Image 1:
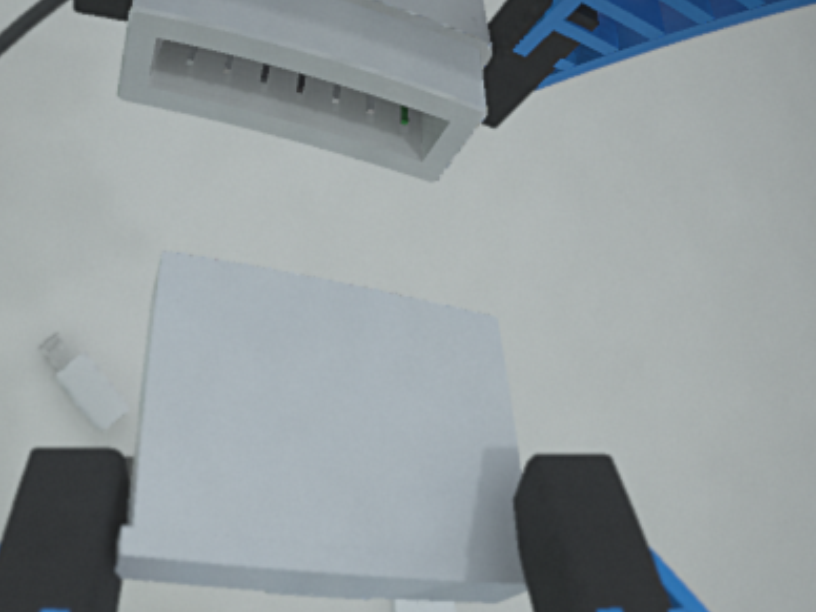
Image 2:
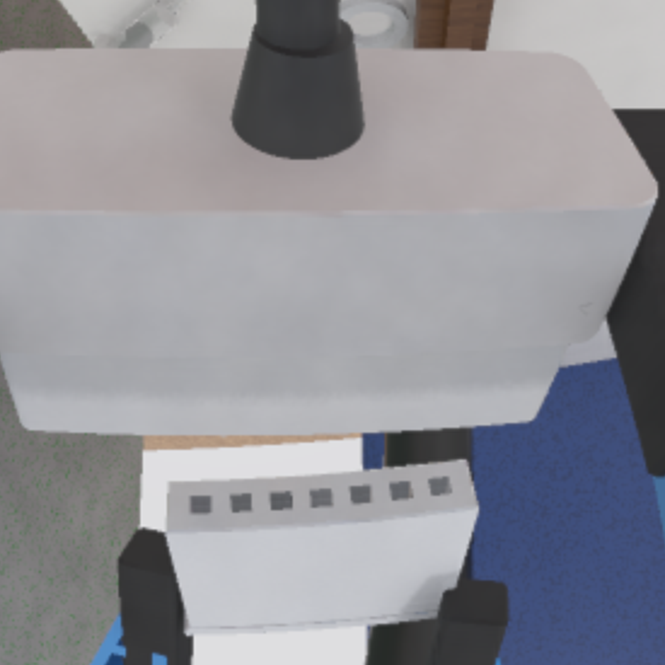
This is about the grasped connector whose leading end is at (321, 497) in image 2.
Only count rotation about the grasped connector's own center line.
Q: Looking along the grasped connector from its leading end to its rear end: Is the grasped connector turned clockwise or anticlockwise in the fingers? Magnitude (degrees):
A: Anticlockwise, 16 degrees
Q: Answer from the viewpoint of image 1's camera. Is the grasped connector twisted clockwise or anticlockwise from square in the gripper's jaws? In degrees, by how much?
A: Clockwise, 16 degrees
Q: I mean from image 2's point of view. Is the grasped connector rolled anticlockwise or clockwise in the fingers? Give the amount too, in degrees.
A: Anticlockwise, 16 degrees
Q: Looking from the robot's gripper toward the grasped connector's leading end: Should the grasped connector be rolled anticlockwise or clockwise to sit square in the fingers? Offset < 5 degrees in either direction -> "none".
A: Anticlockwise
